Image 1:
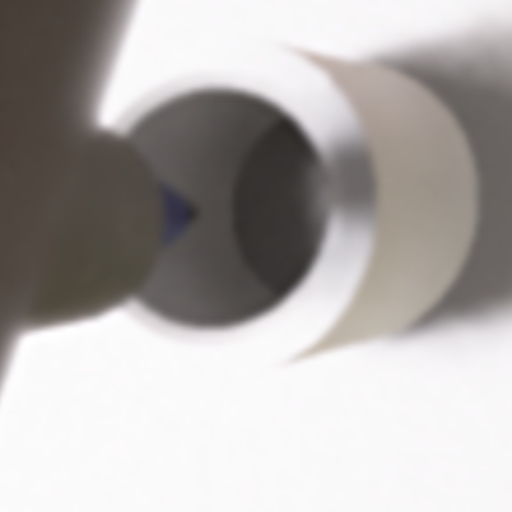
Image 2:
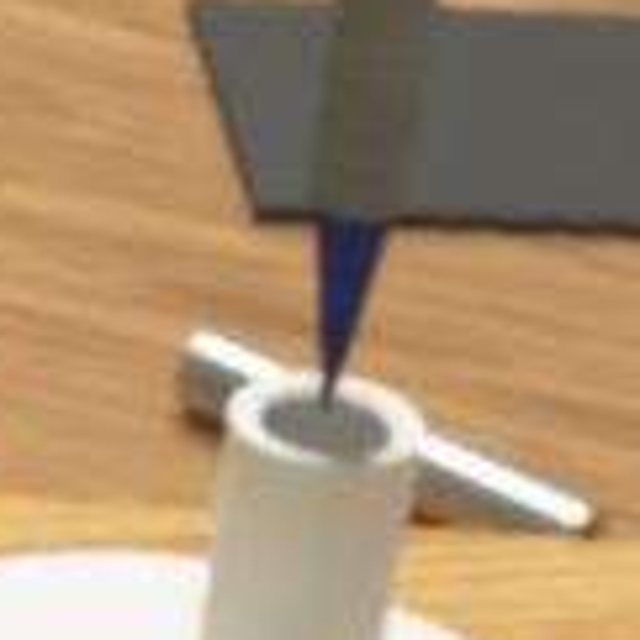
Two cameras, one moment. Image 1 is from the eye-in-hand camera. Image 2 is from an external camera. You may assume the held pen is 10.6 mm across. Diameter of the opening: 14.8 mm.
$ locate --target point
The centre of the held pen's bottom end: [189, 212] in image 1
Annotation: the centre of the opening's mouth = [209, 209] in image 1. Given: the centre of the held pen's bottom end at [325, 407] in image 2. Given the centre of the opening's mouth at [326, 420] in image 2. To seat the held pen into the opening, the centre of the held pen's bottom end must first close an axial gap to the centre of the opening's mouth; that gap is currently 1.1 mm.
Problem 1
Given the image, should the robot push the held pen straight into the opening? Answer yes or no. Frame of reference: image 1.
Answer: Yes. It's lined up and straight, so push it straight in.
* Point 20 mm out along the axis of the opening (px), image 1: [120, 212]
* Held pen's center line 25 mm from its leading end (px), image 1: [68, 223]
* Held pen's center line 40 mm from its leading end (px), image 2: [376, 69]
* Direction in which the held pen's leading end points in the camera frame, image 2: [-0.06, 0.82, 0.57]
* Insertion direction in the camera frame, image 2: [-0.07, 0.82, 0.57]
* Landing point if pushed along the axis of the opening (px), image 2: [324, 415]
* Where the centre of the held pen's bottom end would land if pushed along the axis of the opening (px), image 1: [193, 212]
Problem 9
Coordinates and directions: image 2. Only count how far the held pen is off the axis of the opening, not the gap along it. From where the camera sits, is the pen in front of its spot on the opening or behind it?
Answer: behind
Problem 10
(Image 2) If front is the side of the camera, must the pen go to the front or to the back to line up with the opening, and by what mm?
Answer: To the front, 1.0 mm.
